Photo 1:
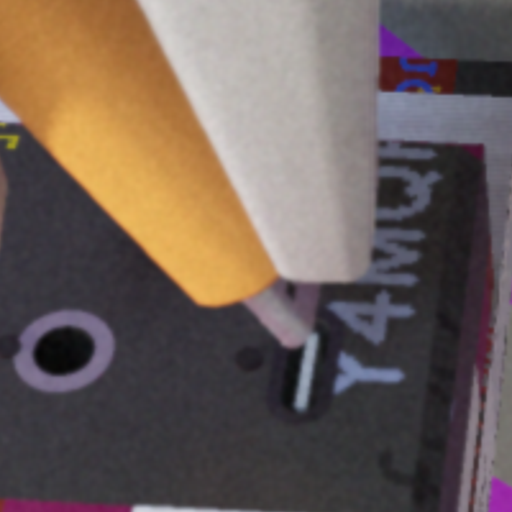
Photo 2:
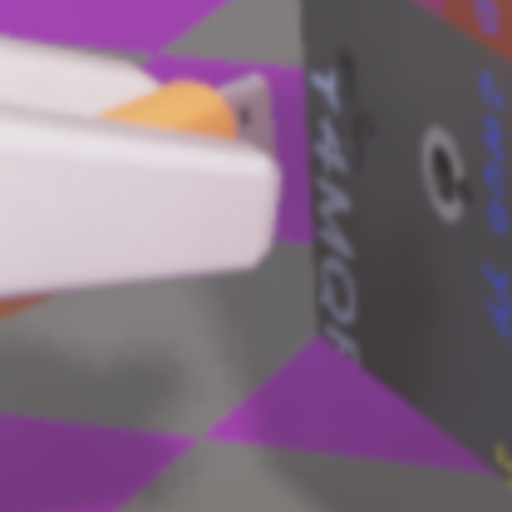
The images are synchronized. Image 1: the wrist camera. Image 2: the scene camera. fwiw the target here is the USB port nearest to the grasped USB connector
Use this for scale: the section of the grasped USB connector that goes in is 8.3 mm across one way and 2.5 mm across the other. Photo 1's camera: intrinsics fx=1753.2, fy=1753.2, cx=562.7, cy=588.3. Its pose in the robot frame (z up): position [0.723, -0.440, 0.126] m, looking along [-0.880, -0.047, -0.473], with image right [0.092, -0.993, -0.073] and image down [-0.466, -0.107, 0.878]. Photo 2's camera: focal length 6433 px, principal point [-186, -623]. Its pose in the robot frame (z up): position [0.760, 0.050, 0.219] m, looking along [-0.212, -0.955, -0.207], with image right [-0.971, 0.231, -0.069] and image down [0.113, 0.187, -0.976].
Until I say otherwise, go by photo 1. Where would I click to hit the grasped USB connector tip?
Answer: [305, 302]
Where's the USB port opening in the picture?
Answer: [305, 363]
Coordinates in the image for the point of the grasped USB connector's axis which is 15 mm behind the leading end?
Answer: [179, 162]
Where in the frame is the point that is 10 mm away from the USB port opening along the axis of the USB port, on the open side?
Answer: [285, 279]
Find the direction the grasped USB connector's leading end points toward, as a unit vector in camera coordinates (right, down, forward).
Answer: [0.42, 0.47, 0.77]
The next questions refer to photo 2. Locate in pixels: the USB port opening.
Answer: [349, 108]
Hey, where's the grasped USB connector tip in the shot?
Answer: [263, 123]
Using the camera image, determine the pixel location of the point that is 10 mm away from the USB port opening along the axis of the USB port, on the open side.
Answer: [235, 129]
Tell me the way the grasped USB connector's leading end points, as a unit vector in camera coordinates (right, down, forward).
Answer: [0.72, -0.21, 0.66]
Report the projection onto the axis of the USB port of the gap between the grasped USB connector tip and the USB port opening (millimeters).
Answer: 7.2
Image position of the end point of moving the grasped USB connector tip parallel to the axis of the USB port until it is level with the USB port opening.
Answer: [344, 108]
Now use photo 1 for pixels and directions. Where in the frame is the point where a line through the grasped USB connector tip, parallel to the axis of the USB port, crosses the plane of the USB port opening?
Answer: [318, 361]
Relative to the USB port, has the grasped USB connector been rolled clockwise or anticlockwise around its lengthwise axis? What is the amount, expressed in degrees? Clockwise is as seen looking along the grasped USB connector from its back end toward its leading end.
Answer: 1 degree anticlockwise
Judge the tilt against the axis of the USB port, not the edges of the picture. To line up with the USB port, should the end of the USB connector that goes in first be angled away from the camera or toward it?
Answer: away
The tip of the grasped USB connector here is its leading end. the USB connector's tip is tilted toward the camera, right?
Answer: yes
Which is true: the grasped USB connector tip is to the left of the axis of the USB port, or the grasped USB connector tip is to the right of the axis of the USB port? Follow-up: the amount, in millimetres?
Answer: 1.0 mm right
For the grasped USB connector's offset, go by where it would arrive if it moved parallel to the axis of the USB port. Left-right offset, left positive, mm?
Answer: -1.0 mm
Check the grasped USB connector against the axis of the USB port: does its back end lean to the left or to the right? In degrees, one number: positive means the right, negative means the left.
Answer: -23
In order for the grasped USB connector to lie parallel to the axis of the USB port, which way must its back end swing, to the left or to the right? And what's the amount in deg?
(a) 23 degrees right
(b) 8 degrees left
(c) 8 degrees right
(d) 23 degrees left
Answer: a
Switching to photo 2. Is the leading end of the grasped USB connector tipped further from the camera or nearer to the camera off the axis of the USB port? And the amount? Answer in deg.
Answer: 23 degrees further
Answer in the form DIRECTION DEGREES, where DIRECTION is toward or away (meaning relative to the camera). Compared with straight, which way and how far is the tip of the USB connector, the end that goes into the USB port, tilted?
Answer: away 23
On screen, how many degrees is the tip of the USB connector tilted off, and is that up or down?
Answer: 9°, up
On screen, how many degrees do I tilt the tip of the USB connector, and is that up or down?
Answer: 9°, down
